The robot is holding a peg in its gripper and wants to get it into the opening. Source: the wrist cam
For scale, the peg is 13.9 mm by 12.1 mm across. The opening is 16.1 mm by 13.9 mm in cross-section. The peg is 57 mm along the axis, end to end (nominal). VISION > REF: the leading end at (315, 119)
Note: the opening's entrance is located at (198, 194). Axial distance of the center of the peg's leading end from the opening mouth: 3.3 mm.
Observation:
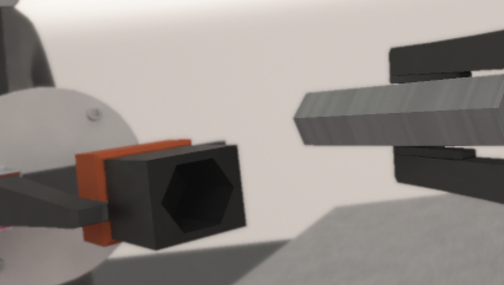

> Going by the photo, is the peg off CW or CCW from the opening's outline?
It's off 10° CW.
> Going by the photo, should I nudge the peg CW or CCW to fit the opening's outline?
Nudge it 10° CCW.
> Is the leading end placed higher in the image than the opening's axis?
yes
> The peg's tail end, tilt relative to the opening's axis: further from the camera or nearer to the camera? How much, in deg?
further, 3 degrees
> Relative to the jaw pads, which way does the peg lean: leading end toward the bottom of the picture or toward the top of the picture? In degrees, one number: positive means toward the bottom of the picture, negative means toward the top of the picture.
2
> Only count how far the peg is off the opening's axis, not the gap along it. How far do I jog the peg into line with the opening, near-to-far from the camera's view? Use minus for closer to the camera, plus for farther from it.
-26 mm
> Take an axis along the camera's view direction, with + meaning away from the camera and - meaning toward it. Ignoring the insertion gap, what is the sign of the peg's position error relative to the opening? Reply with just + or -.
+
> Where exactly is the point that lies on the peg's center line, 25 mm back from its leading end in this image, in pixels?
(390, 116)
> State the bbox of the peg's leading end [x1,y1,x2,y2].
[294, 95, 335, 143]
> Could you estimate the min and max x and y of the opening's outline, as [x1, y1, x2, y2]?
[162, 158, 232, 232]
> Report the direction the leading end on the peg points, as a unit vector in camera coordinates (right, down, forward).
[-0.70, 0.11, 0.70]
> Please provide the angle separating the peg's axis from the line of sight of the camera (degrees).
38 degrees
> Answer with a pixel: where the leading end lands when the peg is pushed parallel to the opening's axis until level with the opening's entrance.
(307, 120)
